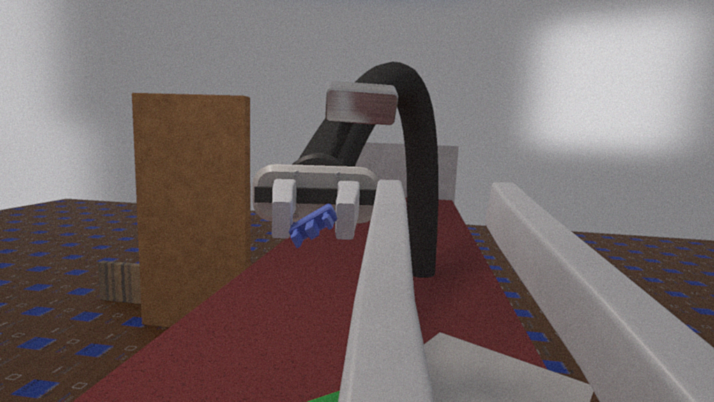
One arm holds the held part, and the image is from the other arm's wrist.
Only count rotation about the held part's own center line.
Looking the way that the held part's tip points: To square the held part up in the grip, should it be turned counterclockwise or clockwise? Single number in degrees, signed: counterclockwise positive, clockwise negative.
32
